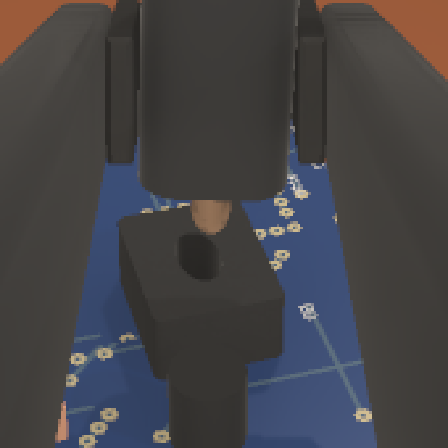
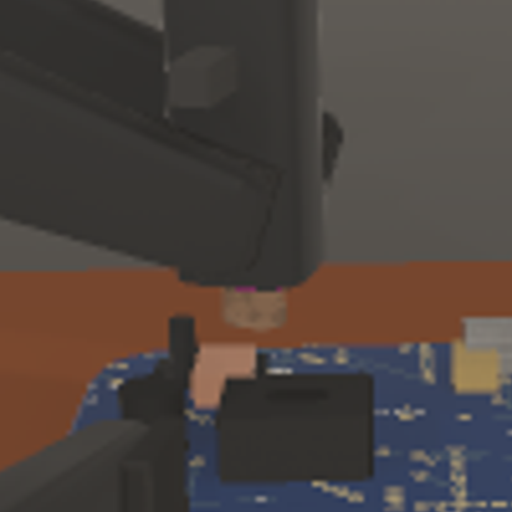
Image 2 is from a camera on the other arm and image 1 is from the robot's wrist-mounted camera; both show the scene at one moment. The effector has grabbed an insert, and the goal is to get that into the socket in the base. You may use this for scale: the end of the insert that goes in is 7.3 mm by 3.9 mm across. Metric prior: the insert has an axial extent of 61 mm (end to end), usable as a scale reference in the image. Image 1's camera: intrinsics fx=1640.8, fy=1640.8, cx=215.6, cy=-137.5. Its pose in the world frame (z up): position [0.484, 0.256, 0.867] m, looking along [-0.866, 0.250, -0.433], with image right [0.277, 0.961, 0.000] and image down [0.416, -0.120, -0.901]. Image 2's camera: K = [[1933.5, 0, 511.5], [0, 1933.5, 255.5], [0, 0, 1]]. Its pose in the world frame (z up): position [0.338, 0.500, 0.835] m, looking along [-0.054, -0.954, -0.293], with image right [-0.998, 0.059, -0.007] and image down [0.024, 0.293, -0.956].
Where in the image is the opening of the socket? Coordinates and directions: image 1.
(198,256)

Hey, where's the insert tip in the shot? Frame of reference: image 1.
(210,211)

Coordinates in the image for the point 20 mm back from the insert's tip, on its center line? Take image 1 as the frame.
(217,40)

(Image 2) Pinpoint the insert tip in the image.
(254,322)

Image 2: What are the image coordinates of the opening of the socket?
(296,395)

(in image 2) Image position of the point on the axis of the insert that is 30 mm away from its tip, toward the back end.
(243,62)

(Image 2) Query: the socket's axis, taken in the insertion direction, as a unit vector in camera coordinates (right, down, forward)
[0.01, 0.96, 0.29]

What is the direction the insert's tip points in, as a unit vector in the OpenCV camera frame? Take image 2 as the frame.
[0.00, 0.94, 0.33]

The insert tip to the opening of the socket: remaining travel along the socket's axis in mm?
8.9 mm

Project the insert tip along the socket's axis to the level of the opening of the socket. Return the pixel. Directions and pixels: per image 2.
(258,396)

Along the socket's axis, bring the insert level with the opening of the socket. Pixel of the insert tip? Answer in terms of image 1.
(210,282)

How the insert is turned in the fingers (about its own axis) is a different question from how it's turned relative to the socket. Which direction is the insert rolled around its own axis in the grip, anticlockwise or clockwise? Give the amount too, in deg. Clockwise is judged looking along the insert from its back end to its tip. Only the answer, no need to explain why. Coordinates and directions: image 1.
0.0 deg

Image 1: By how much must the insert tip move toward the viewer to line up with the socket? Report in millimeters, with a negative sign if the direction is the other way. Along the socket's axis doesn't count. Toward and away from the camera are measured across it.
-4.1

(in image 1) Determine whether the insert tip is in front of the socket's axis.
yes

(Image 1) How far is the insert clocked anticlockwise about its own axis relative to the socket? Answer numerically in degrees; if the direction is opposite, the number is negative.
-16.1

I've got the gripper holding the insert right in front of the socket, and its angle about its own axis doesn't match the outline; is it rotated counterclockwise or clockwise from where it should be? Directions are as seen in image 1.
It's rotated 16.1° clockwise from where it should be.
